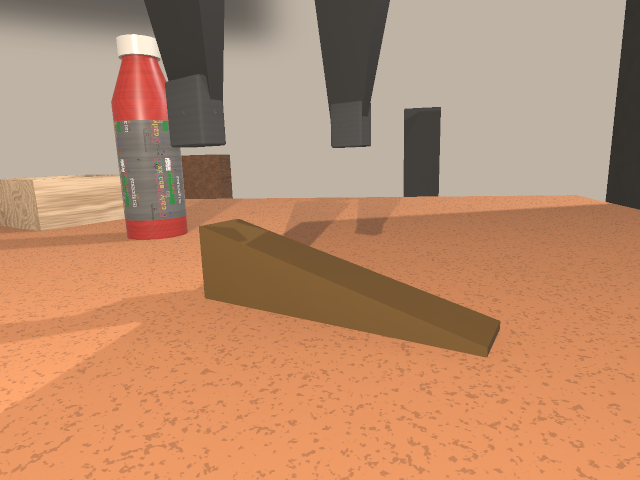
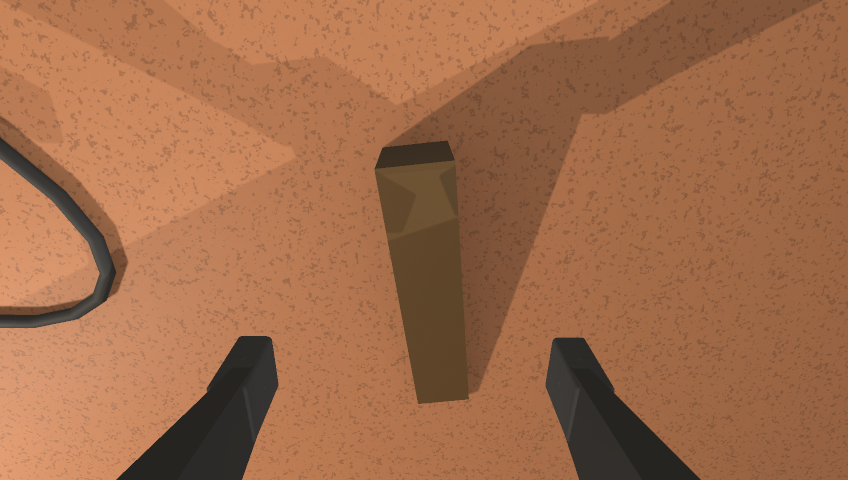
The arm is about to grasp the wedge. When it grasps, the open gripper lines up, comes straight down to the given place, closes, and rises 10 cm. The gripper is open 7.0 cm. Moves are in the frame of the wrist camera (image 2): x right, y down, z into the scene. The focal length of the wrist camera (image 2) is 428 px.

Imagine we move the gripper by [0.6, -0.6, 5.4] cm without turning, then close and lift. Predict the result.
It's held firmly, and lifts cleanly.
